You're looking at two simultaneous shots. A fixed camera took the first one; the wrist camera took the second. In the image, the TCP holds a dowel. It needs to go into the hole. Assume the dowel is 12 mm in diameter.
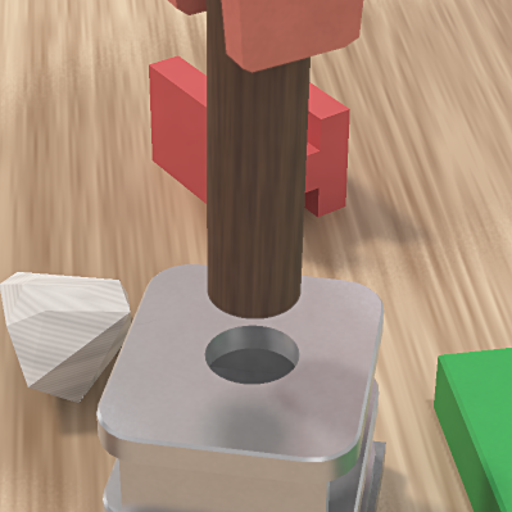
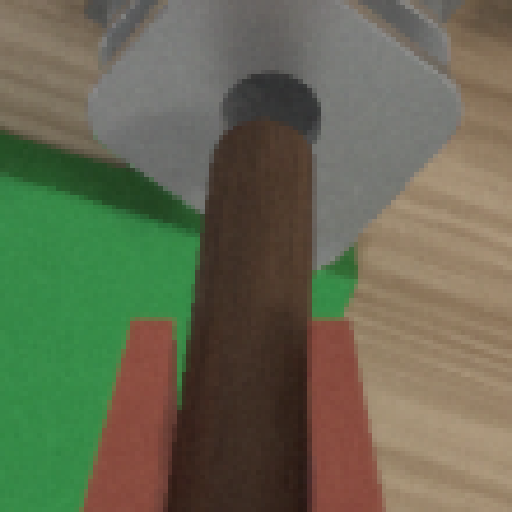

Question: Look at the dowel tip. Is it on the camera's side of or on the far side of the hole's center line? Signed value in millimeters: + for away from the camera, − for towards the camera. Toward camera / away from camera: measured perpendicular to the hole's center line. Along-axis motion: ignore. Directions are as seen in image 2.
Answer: -0.2
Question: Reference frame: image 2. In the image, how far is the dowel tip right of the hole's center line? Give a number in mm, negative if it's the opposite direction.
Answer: -0.8
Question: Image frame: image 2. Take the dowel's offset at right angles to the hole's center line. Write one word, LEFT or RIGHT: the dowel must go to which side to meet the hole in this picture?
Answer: RIGHT
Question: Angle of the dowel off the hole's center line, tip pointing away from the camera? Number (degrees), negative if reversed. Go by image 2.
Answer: 0
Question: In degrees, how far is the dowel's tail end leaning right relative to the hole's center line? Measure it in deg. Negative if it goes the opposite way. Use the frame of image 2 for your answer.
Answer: -2
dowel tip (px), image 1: [254, 289]
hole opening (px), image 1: [252, 354]
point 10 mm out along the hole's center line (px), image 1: [252, 293]
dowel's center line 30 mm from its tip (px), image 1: [258, 86]
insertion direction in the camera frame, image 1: [-0.05, 0.82, 0.57]
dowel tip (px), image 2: [262, 165]
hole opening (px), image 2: [270, 118]
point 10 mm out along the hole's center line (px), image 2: [270, 161]
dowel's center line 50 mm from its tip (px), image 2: [239, 469]
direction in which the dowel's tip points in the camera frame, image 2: [0.03, -0.34, 0.94]
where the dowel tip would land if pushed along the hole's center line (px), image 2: [263, 116]
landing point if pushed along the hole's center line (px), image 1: [253, 358]
